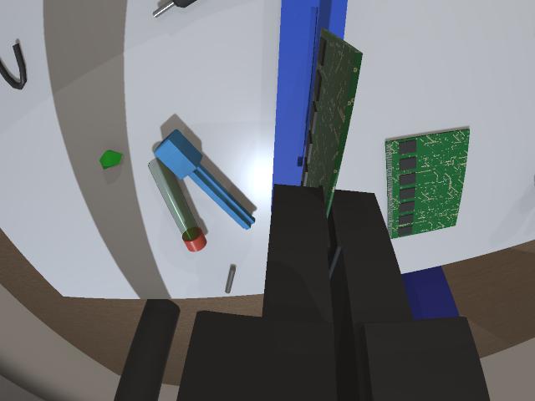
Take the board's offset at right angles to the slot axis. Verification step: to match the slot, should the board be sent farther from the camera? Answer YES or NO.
NO
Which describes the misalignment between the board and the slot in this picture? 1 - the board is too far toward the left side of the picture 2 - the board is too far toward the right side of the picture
1
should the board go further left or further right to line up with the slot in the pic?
further right
